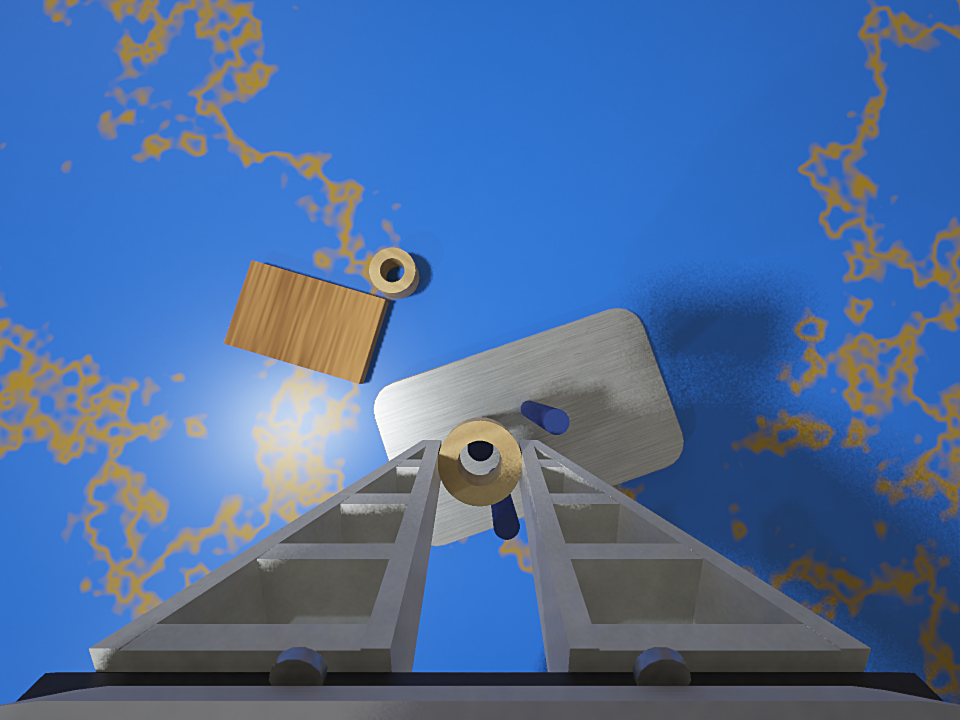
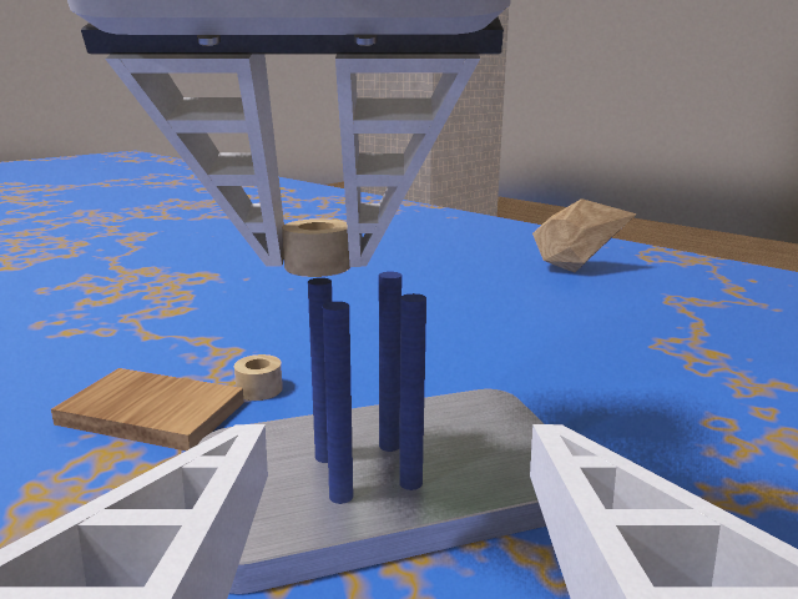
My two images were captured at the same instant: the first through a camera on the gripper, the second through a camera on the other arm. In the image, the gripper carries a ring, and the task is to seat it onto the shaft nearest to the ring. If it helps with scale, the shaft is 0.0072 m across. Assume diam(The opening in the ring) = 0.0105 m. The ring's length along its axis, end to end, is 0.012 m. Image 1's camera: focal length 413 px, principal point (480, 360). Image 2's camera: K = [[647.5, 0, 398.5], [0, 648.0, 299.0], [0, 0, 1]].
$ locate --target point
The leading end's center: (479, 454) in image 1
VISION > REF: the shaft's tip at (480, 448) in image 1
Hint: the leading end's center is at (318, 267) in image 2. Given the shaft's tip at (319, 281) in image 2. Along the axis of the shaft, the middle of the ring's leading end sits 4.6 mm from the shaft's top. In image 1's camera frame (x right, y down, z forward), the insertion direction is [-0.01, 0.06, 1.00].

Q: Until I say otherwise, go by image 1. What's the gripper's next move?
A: It's lined up and straight, so push it straight on.
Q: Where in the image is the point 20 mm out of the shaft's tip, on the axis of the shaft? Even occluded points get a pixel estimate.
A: (481, 461)
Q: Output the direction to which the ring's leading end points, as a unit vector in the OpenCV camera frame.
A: [0.00, 0.07, 1.00]
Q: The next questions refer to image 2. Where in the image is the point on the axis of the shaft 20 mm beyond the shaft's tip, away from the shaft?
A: (317, 215)
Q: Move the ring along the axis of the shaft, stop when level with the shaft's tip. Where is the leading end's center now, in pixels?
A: (318, 282)
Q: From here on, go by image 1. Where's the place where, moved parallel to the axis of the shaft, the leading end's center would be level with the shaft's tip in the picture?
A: (479, 451)
